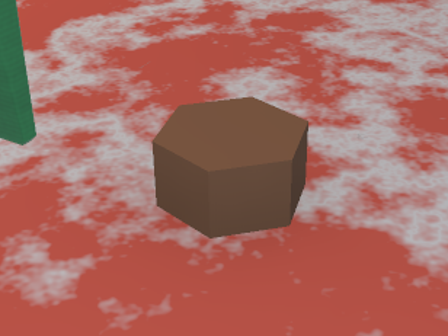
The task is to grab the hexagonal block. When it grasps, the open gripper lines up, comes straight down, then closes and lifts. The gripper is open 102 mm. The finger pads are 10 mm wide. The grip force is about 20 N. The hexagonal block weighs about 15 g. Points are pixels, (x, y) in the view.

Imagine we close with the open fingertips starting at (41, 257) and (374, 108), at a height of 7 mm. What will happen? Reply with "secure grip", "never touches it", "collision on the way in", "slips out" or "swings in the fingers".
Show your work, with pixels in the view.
Way in: clear.
The fingers overlap it by 11 mm from their tips.
Width at the pads: 32 mm
Once gripped, the pads press on it head-on.
Weight: about 15 g
Center of mass: (232, 163), 0 mm horizontally from the middle of where it's gripped
The pads can hold that.
Answer: secure grip
